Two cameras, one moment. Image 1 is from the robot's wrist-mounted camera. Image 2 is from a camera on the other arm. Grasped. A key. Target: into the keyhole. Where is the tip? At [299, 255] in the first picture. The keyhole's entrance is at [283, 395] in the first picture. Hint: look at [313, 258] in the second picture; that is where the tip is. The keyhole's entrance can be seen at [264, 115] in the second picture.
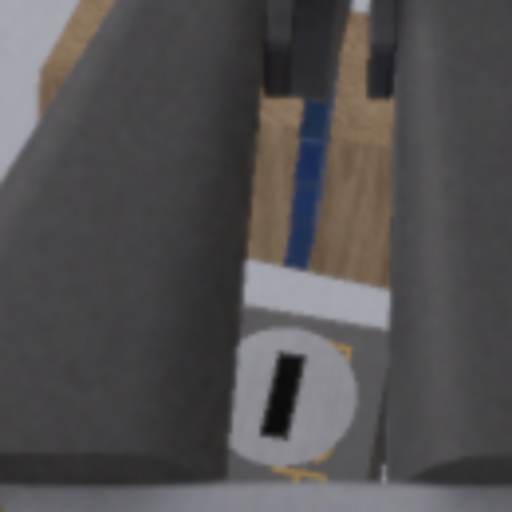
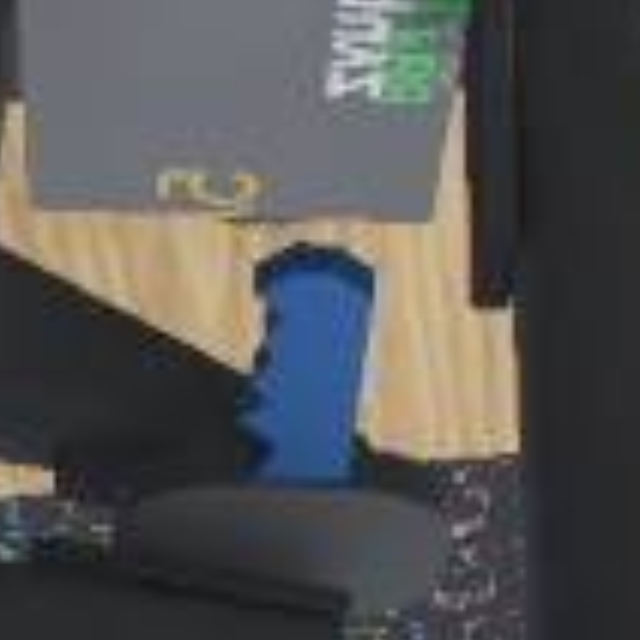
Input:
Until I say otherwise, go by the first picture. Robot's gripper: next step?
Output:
Move the key 0.4 cm nearer to the camera. Then guide it straight in.
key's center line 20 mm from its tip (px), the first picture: [317, 114]
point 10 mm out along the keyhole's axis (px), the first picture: [291, 334]
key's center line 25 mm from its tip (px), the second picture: [294, 429]
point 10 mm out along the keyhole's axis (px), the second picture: [258, 199]
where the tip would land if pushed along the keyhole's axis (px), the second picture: [328, 125]
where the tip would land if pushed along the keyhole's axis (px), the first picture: [286, 359]
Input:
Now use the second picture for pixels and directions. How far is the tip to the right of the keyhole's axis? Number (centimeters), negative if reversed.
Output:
0.4
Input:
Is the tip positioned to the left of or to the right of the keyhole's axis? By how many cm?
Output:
0.4 cm right
